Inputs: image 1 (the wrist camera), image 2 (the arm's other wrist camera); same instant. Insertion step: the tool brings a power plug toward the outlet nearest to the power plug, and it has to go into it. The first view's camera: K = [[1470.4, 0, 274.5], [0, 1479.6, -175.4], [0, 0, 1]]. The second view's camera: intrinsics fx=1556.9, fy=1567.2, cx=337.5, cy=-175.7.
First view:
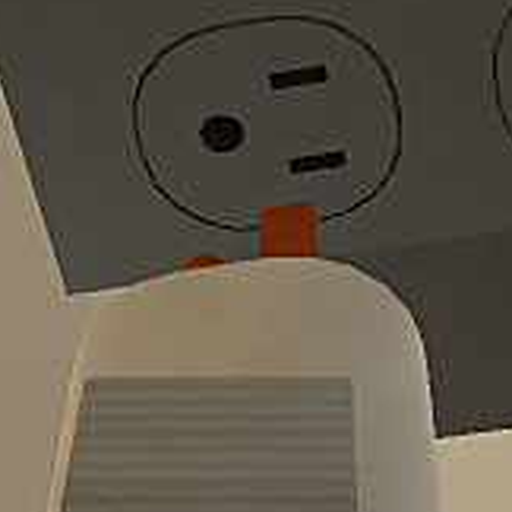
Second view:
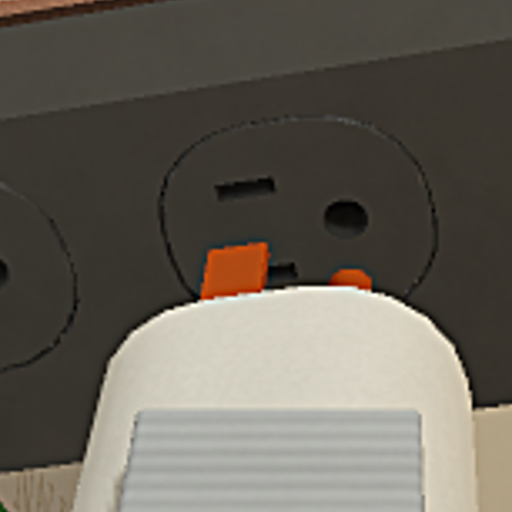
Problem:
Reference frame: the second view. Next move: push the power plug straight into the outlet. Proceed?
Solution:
No. Move the power plug 0.06 cm left and 0.55 cm away from the camera. Then slide it straight in.
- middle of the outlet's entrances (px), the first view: (267, 126)
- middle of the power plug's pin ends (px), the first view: (255, 259)
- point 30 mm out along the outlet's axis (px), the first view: (261, 290)
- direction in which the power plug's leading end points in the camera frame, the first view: [0.01, -0.39, 0.92]
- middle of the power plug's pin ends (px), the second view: (297, 290)
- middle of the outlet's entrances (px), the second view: (298, 226)
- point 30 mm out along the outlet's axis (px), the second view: (283, 407)
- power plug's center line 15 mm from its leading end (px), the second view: (288, 389)
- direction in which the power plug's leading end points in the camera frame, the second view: [0.04, -0.38, 0.92]
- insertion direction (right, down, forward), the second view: [0.03, -0.38, 0.92]
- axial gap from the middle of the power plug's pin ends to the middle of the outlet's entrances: 1.84 cm
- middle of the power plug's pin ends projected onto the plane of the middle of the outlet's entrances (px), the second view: (305, 189)
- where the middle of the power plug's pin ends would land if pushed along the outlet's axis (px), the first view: (260, 162)
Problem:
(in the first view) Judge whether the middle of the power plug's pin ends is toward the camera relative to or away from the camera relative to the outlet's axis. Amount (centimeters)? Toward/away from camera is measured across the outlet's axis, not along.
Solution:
away, 0.54 cm
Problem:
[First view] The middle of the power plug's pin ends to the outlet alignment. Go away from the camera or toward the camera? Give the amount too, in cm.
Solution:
toward, 0.54 cm
